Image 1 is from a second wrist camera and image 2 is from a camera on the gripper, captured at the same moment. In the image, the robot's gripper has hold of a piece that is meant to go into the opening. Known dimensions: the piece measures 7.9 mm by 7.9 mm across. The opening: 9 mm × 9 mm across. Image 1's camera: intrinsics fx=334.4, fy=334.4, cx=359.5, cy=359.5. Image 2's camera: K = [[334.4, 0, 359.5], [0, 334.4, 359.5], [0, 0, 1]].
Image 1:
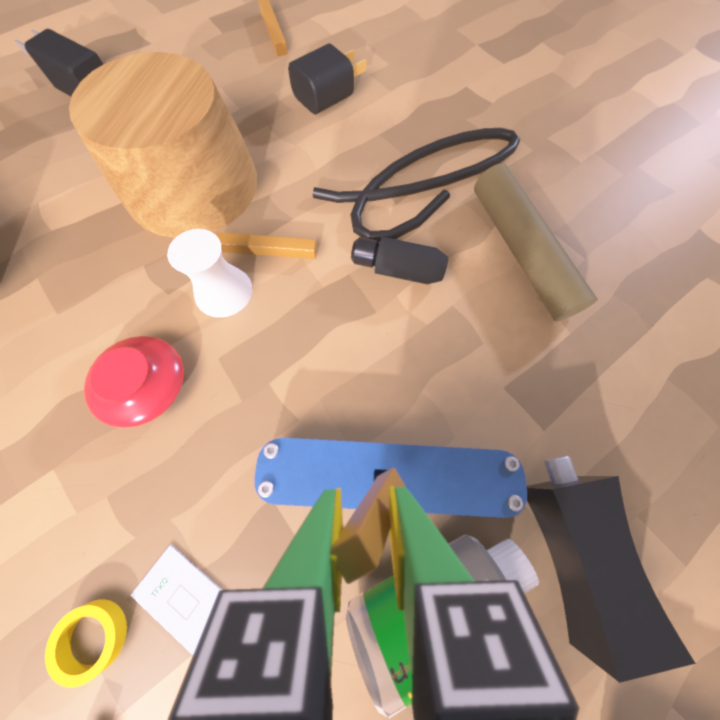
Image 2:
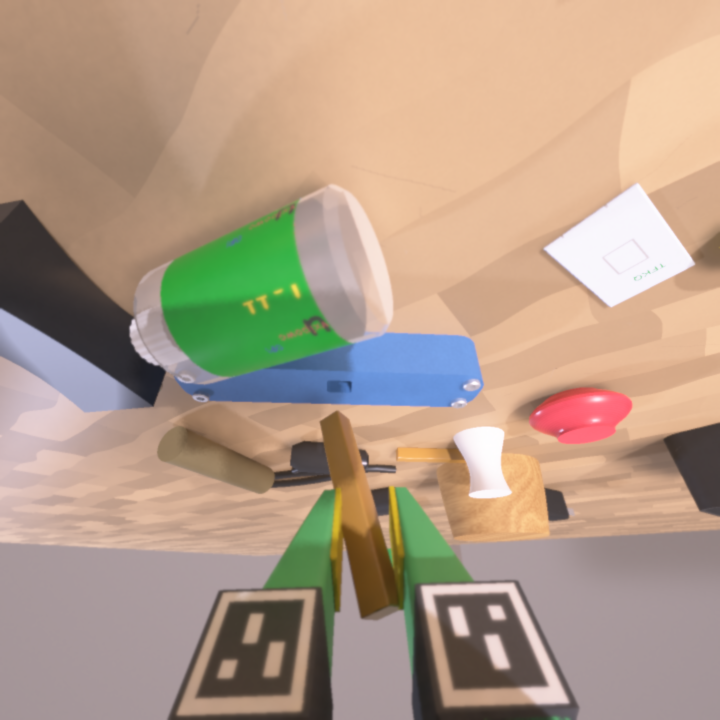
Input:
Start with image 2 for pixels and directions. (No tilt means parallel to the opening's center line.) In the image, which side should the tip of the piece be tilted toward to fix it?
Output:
Right
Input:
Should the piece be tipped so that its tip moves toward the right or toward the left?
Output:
Its tip should move toward the right.
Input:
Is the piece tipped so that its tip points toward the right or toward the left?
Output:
Its tip points toward the left.
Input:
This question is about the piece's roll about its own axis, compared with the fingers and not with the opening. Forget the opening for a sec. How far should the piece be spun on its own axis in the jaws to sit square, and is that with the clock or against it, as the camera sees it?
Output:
31 degrees with the clock
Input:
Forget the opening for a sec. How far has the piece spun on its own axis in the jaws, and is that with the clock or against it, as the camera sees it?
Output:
31 degrees against the clock
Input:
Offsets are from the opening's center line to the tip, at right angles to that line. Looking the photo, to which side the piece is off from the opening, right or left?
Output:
Left
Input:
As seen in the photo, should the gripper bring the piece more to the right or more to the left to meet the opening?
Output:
It should bring it more to the right.
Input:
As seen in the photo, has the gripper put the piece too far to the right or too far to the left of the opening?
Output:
It has put it too far to the left.
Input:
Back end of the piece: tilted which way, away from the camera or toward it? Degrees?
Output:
Toward the camera, 16°
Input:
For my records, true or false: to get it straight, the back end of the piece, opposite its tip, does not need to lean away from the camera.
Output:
False
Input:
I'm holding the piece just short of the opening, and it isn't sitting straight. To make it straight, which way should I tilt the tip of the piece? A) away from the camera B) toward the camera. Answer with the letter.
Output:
B
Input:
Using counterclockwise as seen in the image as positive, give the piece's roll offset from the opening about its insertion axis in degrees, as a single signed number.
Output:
34
